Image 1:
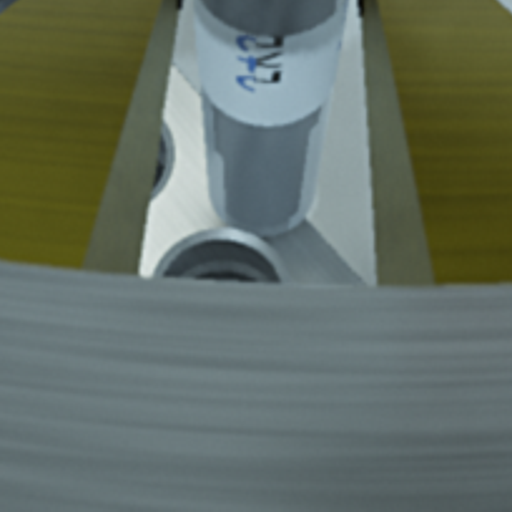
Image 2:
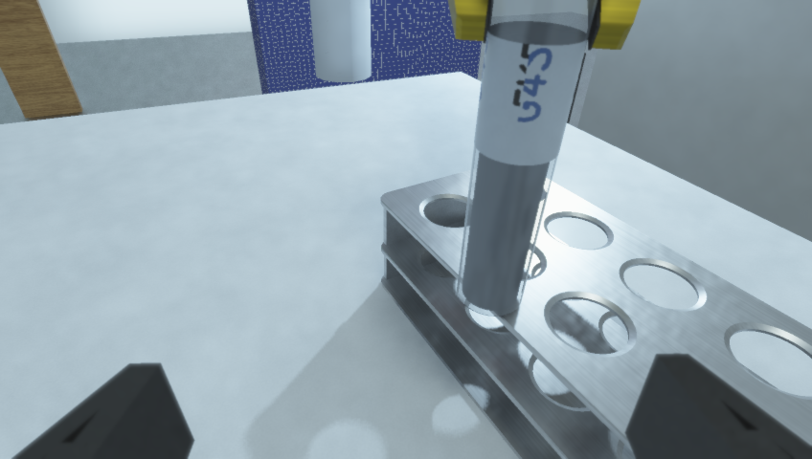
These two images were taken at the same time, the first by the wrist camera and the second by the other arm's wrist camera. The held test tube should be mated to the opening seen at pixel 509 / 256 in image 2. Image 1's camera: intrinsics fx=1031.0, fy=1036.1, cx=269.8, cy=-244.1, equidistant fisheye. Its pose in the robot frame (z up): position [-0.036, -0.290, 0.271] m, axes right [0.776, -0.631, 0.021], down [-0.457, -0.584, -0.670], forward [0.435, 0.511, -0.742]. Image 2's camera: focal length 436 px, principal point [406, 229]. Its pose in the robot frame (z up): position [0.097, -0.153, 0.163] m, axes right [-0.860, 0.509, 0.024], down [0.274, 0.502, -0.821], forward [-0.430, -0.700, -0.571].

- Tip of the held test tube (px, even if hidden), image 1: [261, 187]
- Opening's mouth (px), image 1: [220, 295]
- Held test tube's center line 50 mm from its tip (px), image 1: [266, 85]
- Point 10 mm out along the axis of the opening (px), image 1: [219, 284]
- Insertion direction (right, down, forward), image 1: [-0.02, 0.67, 0.74]
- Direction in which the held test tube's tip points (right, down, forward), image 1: [-0.02, 0.70, 0.71]
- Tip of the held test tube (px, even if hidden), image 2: [488, 293]
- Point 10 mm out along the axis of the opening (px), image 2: [513, 236]
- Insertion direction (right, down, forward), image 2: [-0.02, 0.82, 0.57]
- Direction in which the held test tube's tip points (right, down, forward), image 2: [-0.01, 0.79, 0.61]
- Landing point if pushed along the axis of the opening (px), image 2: [488, 294]
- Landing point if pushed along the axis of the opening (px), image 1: [261, 188]
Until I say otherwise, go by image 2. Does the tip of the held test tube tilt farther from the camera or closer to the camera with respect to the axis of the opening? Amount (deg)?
Farther, 3 degrees
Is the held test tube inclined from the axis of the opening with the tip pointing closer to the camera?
No
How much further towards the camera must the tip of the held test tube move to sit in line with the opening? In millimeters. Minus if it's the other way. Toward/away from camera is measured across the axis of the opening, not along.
-25
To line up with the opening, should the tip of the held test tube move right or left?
Right
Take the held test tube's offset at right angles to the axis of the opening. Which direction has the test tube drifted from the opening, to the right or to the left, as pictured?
It has drifted to the left.
